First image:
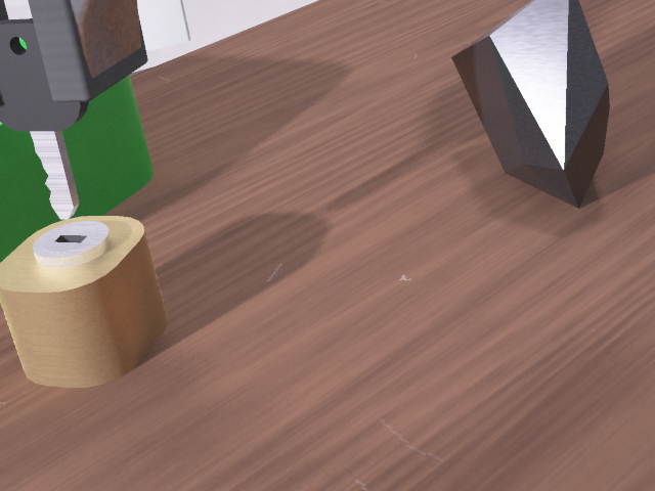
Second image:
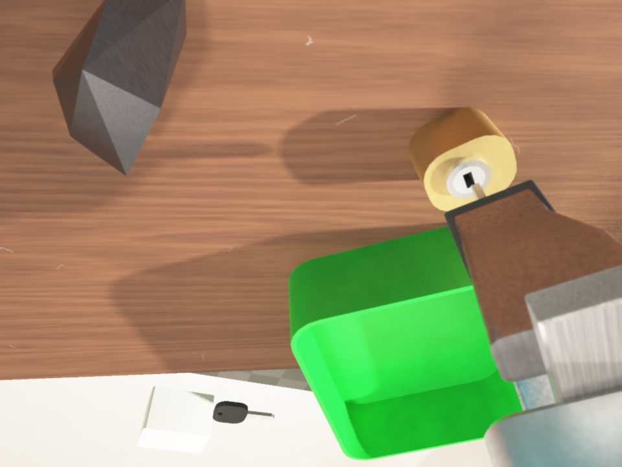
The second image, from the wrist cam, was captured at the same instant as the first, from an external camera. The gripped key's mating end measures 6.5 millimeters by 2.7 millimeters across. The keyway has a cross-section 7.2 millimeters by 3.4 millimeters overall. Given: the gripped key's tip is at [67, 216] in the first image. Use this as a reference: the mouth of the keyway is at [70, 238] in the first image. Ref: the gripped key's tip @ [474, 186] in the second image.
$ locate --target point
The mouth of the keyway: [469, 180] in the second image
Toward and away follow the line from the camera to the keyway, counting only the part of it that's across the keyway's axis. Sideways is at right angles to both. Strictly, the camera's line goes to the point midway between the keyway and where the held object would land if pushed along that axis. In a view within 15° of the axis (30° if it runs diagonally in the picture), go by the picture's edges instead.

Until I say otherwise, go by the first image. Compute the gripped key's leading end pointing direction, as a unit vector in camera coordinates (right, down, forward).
[0.13, 0.89, 0.43]
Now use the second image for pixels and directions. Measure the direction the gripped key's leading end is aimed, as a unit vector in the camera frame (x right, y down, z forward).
[-0.02, -0.65, 0.76]
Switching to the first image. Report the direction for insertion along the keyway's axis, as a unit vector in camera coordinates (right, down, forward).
[0.15, 0.87, 0.47]
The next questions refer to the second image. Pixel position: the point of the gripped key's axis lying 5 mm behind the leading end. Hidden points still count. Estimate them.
[478, 193]
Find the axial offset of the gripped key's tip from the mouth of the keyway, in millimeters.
6.0 mm
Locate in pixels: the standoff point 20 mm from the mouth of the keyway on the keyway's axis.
[488, 210]
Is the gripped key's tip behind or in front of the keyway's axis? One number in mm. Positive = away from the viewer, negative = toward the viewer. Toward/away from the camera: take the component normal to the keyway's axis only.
-1.0
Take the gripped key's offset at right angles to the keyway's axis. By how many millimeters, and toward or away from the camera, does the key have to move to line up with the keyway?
1.0 mm away from the camera.
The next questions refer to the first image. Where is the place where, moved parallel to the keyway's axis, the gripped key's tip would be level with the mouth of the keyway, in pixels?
[74, 239]
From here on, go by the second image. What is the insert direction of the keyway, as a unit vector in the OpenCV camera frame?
[-0.07, -0.63, 0.77]
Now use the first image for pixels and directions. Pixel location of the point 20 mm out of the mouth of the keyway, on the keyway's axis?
[47, 160]
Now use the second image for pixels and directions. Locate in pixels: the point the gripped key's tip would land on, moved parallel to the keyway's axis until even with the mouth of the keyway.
[469, 177]
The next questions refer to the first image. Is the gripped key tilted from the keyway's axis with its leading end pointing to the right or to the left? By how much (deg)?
Left, 2°
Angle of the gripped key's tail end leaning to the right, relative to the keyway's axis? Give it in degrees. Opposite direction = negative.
2
